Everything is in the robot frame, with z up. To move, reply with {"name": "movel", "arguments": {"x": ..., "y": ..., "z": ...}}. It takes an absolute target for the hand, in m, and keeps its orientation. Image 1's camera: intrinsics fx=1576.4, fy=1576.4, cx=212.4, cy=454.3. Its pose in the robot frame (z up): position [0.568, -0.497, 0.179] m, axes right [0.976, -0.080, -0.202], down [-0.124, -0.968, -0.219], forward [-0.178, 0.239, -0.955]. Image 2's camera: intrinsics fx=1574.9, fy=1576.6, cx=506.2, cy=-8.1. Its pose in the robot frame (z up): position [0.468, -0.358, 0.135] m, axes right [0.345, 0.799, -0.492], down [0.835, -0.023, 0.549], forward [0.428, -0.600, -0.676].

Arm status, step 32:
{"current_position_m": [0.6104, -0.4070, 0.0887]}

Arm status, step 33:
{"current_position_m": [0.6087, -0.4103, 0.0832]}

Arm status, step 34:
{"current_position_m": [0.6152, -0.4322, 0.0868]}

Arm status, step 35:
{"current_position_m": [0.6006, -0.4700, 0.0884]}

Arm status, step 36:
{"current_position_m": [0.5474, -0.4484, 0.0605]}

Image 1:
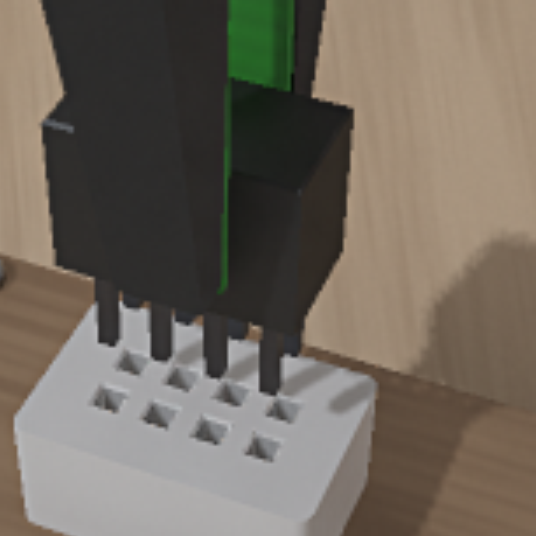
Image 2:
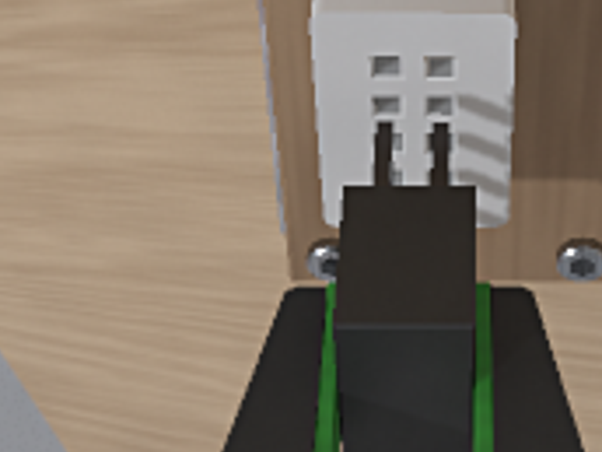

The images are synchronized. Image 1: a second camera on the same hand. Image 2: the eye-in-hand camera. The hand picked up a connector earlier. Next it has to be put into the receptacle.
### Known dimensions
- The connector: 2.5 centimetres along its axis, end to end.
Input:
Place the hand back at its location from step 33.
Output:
{"name": "movel", "arguments": {"x": 0.6087, "y": -0.4103, "z": 0.0832}}
